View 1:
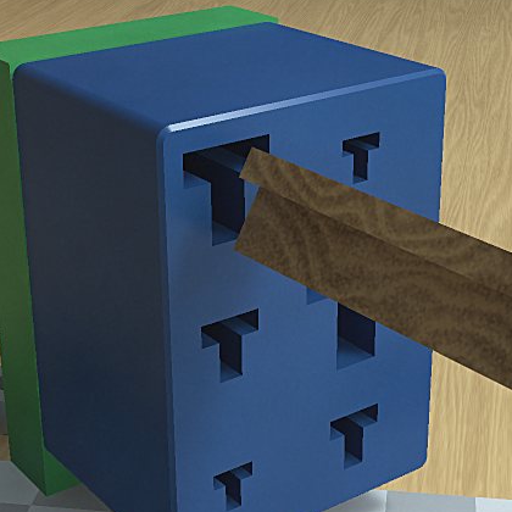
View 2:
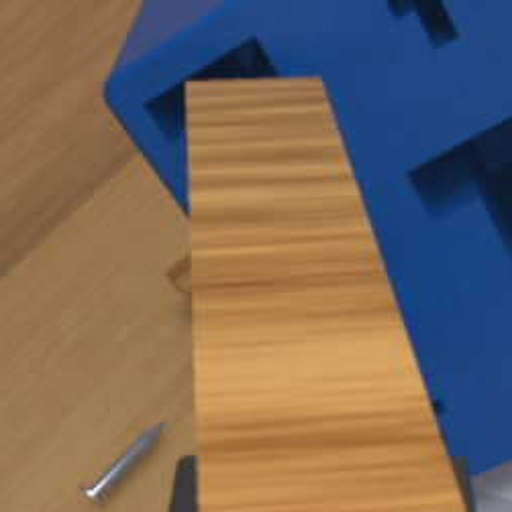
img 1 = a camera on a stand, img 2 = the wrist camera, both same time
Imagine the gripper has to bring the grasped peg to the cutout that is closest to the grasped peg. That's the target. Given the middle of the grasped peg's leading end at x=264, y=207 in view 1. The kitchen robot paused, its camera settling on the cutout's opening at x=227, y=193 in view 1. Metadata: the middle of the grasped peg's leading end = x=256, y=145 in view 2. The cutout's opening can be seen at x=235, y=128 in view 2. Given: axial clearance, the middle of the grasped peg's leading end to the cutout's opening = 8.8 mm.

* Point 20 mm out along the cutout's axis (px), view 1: x=279, y=218
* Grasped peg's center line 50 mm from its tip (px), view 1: x=430, y=283
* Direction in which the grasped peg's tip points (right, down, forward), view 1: [-0.65, -0.32, 0.69]
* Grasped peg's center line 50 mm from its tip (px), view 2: x=278, y=282
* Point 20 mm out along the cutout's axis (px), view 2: x=227, y=173
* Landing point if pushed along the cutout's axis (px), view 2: x=258, y=126
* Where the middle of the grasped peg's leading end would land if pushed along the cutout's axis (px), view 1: x=242, y=197
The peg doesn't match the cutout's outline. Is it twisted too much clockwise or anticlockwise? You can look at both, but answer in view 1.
clockwise
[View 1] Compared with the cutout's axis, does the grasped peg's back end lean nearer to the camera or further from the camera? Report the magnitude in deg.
Further, 6°
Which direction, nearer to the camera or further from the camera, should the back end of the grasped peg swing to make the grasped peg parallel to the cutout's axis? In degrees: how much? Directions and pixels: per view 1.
Nearer, 6°
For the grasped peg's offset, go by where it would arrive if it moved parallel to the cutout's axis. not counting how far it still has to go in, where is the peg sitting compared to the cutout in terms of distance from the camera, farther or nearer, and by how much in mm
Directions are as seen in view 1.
farther, 4.3 mm
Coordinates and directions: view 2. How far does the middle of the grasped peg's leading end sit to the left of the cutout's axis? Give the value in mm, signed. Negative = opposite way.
-4.2
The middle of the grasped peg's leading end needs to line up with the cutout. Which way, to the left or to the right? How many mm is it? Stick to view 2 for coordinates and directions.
Left, 4.2 mm
